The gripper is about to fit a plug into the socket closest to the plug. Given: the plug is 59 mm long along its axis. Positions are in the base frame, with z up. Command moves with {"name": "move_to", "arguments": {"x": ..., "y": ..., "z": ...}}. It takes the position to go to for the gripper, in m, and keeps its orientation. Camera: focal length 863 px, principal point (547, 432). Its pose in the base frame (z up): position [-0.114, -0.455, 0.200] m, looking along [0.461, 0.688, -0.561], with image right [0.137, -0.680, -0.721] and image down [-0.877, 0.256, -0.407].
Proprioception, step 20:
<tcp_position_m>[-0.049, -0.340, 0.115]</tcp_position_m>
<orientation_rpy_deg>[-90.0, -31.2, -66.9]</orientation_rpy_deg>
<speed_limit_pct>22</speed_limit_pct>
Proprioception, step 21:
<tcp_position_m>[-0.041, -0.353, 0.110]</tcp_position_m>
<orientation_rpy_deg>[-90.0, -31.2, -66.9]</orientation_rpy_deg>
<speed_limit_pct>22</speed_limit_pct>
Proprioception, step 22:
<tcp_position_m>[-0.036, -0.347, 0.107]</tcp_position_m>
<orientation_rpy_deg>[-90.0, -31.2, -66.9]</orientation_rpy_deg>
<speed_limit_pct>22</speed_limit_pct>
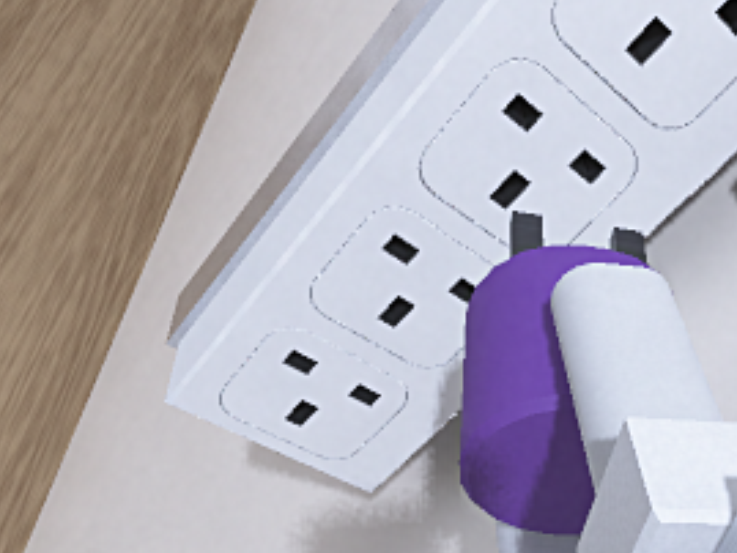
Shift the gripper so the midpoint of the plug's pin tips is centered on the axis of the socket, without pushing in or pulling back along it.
{"name": "move_to", "arguments": {"x": -0.036, "y": -0.347, "z": 0.111}}
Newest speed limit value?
22%
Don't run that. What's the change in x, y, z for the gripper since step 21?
[0.005, 0.006, -0.003]
